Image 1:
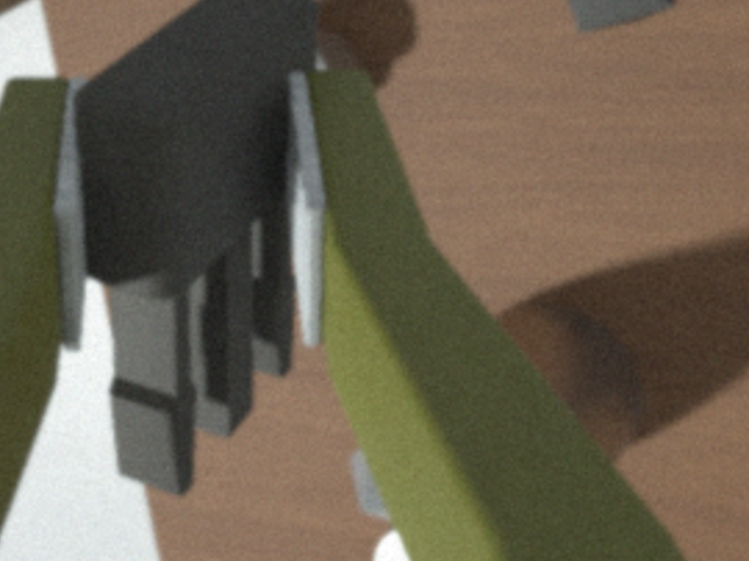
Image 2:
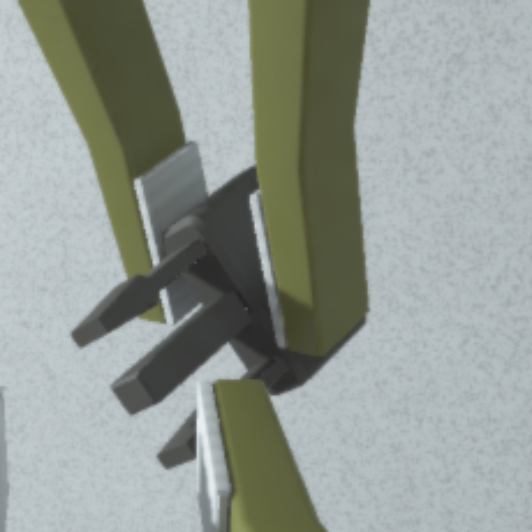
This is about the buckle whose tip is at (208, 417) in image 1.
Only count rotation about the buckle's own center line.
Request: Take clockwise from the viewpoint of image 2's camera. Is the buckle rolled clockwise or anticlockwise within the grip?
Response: anticlockwise
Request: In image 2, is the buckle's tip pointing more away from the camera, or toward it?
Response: toward
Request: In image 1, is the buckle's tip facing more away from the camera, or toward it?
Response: away
